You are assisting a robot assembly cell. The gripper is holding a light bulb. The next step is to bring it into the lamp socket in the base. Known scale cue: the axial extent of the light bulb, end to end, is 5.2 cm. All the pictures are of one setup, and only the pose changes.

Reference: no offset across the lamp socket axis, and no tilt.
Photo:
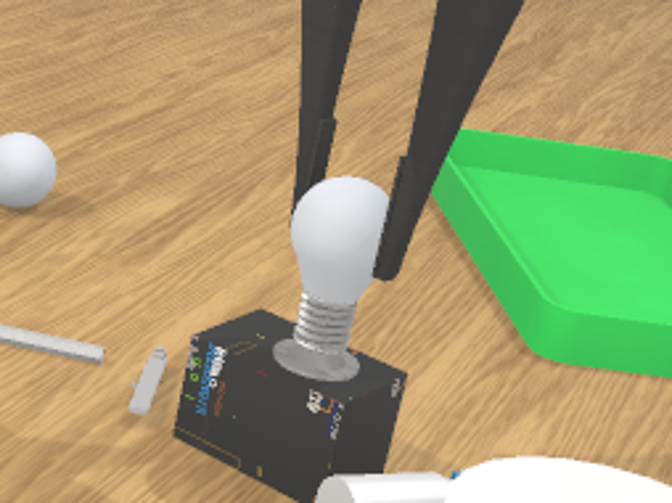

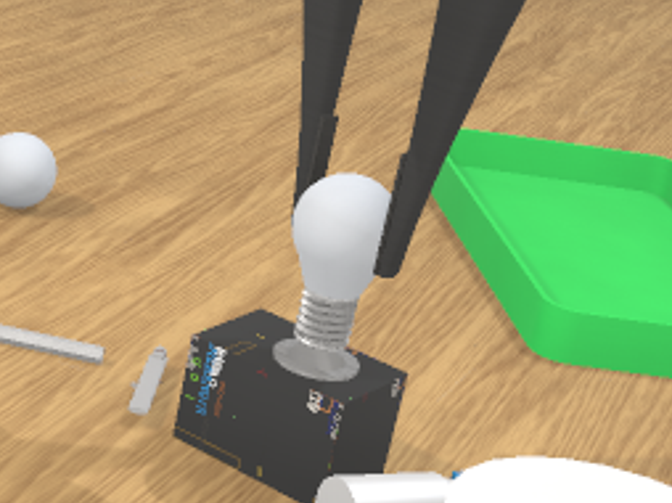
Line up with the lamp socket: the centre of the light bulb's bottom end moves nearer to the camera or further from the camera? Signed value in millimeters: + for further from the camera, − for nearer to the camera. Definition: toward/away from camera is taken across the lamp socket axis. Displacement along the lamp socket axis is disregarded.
0.3
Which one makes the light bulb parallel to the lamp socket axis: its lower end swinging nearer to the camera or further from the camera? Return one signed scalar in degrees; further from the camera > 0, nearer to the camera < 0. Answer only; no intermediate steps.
0
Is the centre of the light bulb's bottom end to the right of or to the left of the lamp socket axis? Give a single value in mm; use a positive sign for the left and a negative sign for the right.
0.0
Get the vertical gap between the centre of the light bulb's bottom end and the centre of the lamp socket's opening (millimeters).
6.1 mm

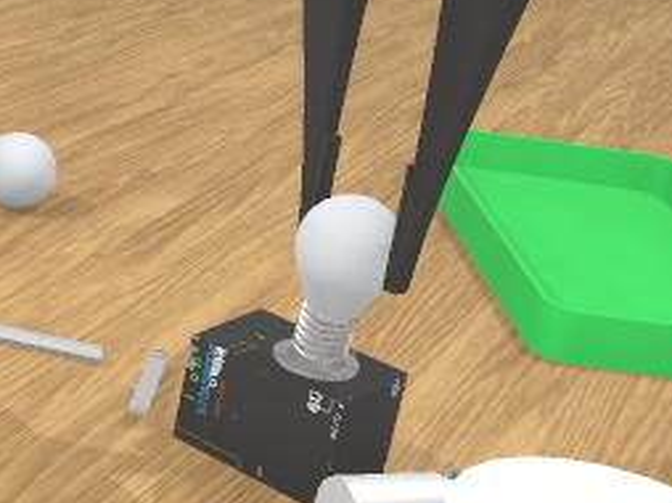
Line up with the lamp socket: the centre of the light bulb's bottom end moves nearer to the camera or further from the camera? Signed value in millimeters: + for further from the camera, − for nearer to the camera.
-0.1
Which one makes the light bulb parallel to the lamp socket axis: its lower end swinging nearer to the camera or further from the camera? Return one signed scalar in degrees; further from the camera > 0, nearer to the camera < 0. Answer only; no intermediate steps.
-12
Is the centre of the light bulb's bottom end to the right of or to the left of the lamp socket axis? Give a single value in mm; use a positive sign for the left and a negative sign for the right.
-0.1
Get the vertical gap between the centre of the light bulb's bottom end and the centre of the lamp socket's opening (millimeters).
3.2 mm

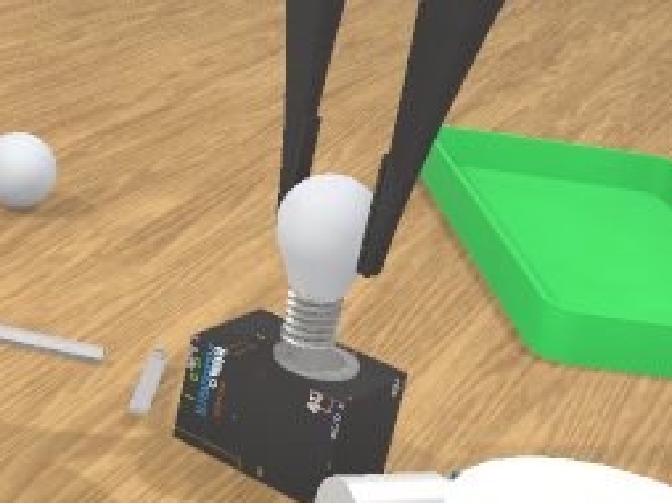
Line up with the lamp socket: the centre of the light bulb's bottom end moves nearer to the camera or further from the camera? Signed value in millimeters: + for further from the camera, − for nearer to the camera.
-3.5
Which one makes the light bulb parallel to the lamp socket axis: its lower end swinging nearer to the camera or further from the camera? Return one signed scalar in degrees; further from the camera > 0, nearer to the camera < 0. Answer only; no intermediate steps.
1
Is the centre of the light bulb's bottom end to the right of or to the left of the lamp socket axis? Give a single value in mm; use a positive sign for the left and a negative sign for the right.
3.6
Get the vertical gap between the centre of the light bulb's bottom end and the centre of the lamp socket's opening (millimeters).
3.4 mm

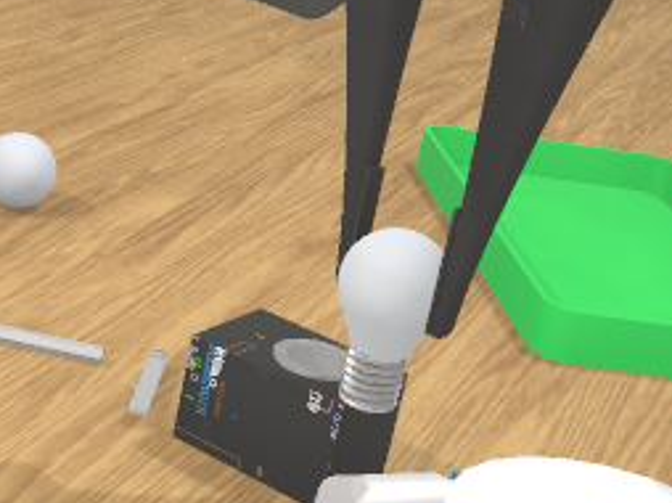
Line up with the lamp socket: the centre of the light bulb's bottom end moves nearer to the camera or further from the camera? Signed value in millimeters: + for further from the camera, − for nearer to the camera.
22.5
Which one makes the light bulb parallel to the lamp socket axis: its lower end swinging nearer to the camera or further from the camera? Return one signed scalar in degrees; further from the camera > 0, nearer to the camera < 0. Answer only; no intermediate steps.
0
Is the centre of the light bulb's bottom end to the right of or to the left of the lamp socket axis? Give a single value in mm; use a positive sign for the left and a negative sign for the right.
-16.9
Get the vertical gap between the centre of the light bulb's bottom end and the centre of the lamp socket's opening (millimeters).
0.3 mm

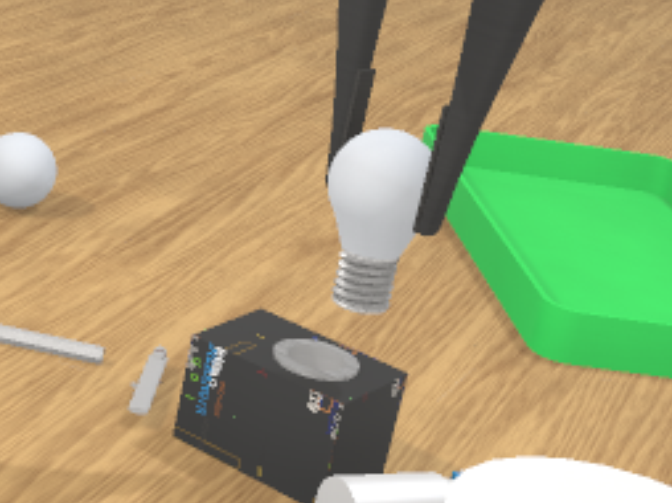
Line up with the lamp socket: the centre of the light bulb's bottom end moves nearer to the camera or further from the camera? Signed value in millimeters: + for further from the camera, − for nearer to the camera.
10.0
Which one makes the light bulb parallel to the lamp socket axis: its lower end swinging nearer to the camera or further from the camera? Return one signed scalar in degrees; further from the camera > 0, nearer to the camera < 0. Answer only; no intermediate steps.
1
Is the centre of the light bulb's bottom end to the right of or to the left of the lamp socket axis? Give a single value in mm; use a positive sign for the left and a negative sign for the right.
-8.7
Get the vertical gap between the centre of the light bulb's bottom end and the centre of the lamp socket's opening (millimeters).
23.8 mm

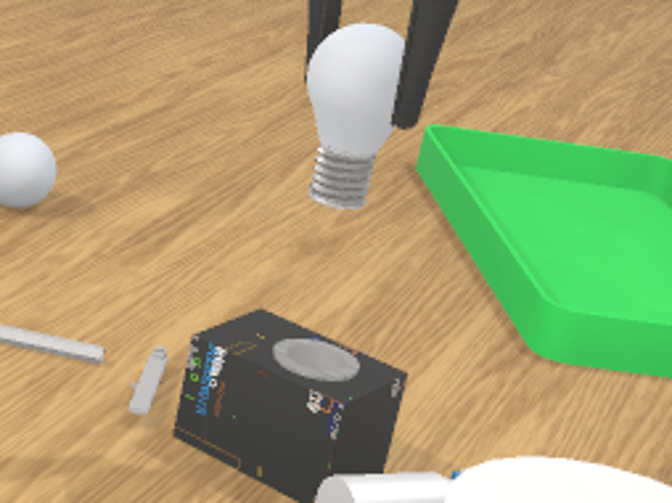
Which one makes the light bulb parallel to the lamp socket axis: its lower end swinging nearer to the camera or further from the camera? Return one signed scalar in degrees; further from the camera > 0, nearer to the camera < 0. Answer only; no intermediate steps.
0
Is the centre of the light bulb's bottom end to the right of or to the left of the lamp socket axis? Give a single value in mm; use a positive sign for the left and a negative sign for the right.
4.4
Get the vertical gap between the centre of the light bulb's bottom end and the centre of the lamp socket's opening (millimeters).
49.9 mm

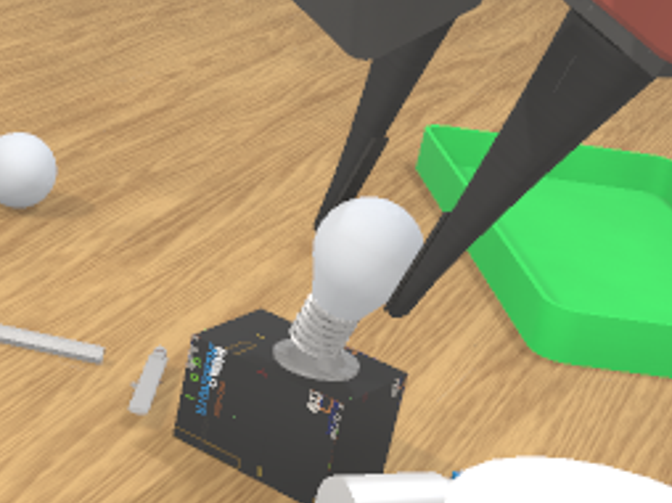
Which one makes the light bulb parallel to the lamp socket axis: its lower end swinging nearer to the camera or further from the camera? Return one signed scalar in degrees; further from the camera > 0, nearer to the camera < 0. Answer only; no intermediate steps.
-13
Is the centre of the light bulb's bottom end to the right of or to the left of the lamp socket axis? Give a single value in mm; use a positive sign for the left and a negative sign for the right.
1.7
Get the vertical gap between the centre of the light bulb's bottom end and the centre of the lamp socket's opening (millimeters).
4.8 mm
